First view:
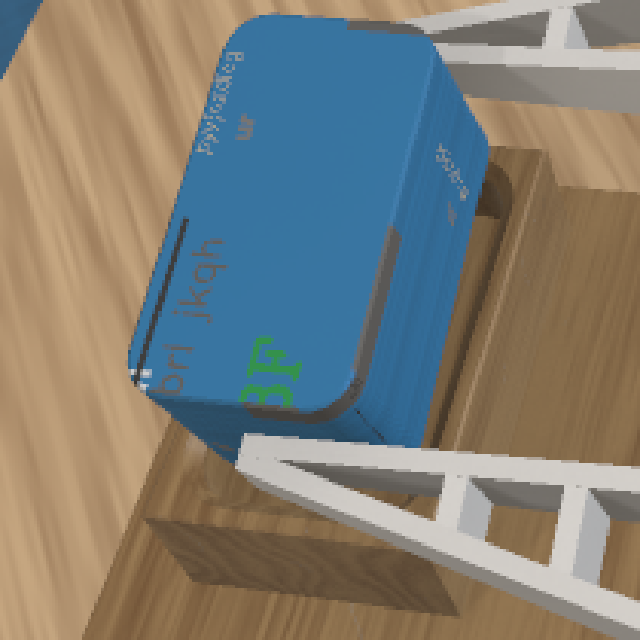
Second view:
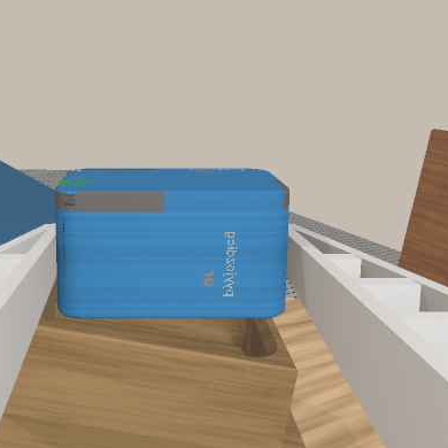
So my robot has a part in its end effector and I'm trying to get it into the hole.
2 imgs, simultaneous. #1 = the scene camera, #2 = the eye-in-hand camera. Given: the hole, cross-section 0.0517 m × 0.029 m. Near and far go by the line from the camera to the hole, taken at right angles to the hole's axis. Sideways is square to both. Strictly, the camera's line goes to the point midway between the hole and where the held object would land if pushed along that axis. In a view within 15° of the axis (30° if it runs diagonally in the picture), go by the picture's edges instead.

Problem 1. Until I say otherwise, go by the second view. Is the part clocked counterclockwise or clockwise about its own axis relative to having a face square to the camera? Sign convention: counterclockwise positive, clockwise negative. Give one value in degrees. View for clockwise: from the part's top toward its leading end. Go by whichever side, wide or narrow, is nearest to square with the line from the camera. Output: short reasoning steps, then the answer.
Across its leading end, its midline runs from (65, 292) to (273, 292)
Square to the camera, that would run from (66, 290) to (274, 294)
So it's rolled about 2° counterclockwise
Answer: +2
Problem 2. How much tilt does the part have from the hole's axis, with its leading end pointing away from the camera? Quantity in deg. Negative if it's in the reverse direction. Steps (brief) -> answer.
Leading end at (169, 292)
20 mm back along its center line: (170, 211)
If it were straight, that would be at (184, 212)
The difference has a component of 0.4 px closer to the camera
At about 1.03 px/mm, that's 0.4 / 1.03 = 0.4 mm
Its top leans asin(0.4 / 20) = 1° that way, so its leading end points farther from the camera
Answer: +1
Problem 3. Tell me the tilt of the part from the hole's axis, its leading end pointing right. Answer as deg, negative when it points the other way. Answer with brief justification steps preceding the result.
Leading end at (169, 292)
20 mm back along its center line: (170, 211)
If it were straight, that would be at (184, 212)
The difference has a component of 14.4 px left
At about 4.29 px/mm, that's 14.4 / 4.29 = 3.4 mm
Its top leans asin(3.4 / 20) = 10° that way, so its leading end points right
Answer: +10
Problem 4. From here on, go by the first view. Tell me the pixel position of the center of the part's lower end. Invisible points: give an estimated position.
(355, 287)
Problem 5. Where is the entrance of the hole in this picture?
(354, 321)
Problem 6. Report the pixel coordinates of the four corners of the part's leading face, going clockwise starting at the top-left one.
(307, 111), (493, 125), (409, 482), (207, 460)
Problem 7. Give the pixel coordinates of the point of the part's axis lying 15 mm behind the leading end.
(319, 242)
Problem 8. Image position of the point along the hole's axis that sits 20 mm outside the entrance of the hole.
(312, 239)
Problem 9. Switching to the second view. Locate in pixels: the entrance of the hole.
(155, 307)
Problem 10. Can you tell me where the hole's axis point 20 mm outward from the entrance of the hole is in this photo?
(169, 227)
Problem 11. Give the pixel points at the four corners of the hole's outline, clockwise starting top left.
(60, 267), (250, 299), (273, 356), (36, 316)
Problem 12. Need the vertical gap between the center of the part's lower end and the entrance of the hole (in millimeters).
4.4
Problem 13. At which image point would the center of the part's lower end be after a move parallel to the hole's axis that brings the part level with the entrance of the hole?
(166, 309)
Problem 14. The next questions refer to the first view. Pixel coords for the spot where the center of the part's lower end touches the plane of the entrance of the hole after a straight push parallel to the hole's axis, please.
(364, 304)
